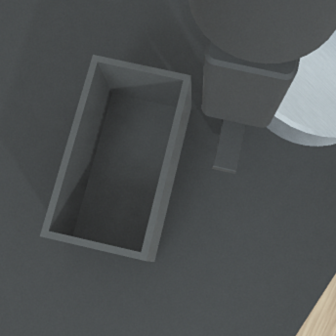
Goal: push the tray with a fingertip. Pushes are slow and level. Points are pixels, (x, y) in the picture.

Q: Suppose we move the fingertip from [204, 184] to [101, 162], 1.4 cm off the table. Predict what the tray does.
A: It slides along with almost no turn.
